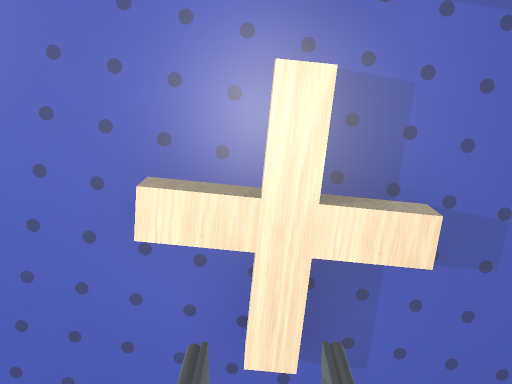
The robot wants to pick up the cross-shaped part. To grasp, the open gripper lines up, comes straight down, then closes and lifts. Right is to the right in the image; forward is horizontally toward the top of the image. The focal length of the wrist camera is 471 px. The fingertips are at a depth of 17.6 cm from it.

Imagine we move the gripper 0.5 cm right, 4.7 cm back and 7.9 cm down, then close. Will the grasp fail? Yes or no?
No

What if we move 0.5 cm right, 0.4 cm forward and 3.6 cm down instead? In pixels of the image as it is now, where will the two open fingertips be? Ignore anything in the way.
(228, 310) and (322, 309)

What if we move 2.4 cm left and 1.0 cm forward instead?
(143, 344) and (256, 342)

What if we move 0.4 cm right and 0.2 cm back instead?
(221, 371) and (333, 370)

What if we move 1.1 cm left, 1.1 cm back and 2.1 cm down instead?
(188, 360) and (287, 359)

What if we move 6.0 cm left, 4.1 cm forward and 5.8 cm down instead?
(94, 217) and (182, 216)
